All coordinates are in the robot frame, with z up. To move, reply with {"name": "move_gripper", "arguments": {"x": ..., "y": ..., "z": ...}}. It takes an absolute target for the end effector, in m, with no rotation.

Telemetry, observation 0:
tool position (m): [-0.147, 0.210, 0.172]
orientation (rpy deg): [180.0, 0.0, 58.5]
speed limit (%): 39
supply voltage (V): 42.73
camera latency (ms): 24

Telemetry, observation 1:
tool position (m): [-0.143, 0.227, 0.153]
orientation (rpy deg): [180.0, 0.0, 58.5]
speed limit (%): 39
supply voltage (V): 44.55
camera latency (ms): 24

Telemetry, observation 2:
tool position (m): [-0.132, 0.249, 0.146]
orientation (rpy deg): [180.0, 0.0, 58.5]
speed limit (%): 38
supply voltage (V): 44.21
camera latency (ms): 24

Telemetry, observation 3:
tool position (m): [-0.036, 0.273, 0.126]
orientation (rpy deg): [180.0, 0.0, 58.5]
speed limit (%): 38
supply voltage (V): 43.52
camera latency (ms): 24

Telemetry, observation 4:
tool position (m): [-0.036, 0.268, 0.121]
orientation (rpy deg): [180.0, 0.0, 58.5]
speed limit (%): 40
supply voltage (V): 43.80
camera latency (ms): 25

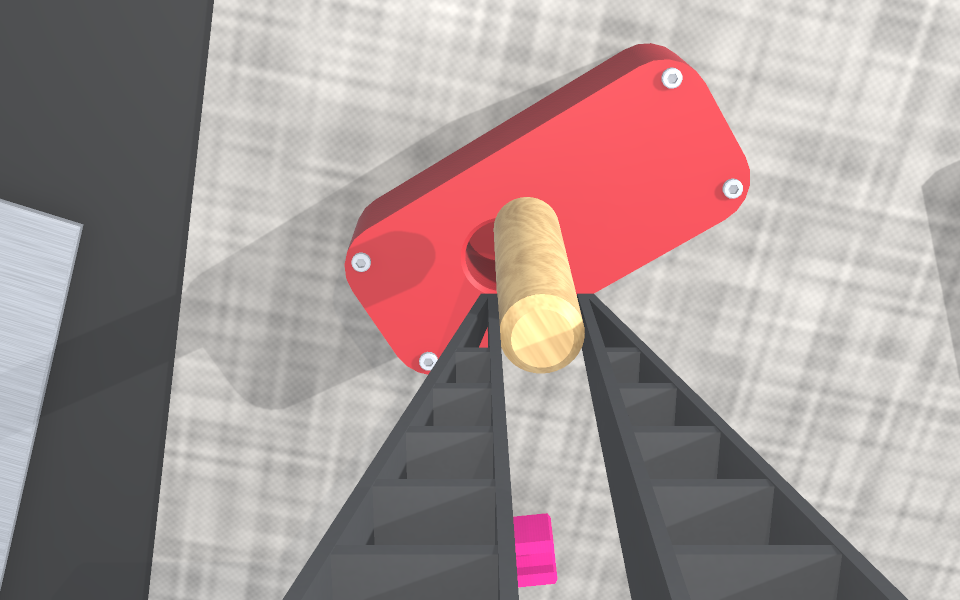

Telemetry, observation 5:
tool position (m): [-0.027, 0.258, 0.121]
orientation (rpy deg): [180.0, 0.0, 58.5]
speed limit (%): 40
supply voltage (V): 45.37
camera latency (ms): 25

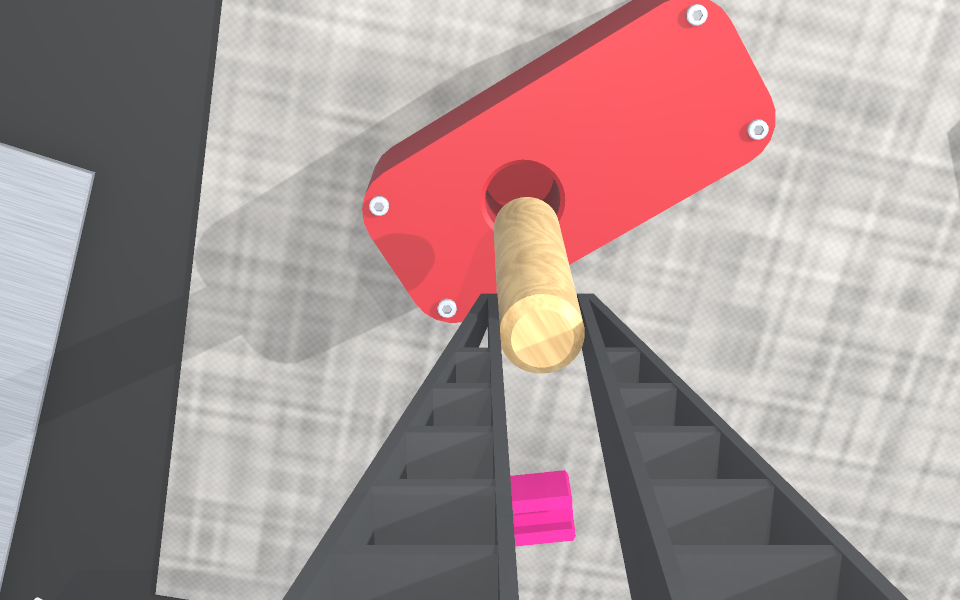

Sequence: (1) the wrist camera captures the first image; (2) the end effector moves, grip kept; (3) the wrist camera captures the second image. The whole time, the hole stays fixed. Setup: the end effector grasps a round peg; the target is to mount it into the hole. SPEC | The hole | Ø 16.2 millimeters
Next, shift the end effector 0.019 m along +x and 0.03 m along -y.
{"name": "move_gripper", "arguments": {"x": -0.008, "y": 0.228, "z": 0.121}}
